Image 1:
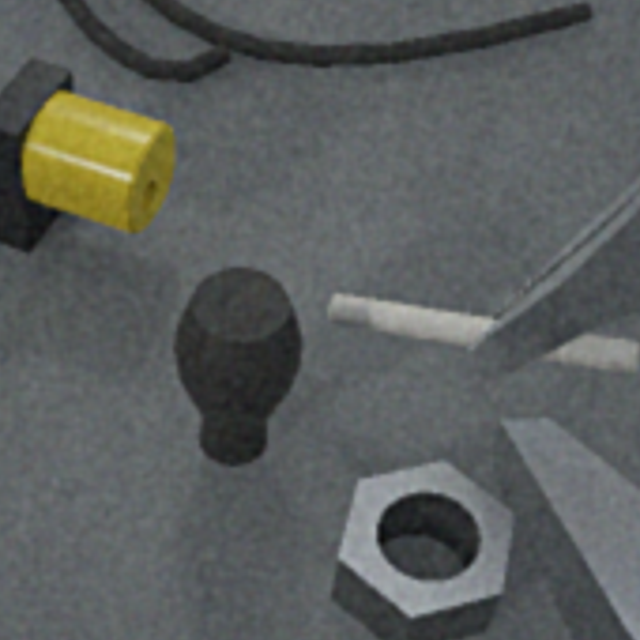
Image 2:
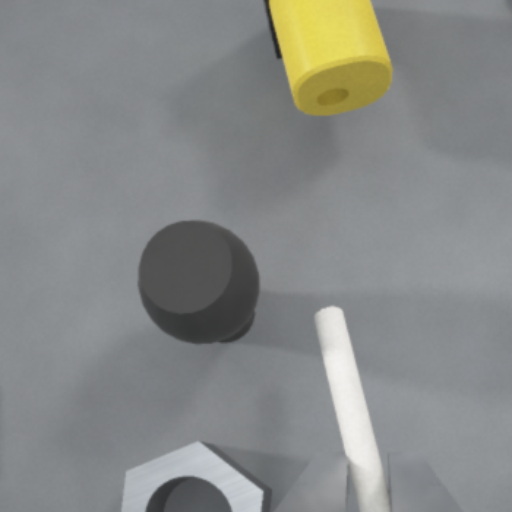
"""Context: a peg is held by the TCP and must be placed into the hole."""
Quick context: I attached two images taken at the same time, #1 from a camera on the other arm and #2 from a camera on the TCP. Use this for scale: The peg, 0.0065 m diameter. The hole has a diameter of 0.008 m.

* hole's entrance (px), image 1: (148, 195)
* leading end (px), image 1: (333, 308)
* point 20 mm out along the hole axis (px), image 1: (227, 222)
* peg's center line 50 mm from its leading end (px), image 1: (558, 345)
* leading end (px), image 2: (327, 313)
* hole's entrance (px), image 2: (332, 97)
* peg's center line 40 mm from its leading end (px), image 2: (370, 486)
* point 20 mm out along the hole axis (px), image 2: (353, 170)
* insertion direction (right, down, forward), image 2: [-0.26, -0.95, 0.20]
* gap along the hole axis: 51.0 mm
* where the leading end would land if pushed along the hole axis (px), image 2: (276, 111)
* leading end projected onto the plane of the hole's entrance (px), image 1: (121, 235)
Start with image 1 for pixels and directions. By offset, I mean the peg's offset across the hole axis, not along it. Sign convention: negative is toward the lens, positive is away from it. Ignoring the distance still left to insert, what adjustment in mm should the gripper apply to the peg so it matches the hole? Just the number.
9.1
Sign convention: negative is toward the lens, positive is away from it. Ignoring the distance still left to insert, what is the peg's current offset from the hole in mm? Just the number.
-9.1
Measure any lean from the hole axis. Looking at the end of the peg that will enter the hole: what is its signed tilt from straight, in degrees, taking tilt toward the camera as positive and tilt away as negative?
-12°
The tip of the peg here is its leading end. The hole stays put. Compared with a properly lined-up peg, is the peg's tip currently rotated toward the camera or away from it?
The tip is rotated 12° away from the camera.
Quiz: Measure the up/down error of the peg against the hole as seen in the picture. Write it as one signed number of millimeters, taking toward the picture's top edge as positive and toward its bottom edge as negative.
-10.6 mm
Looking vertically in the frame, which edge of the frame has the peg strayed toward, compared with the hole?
The bottom edge
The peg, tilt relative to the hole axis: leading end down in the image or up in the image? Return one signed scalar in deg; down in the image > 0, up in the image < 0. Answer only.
9
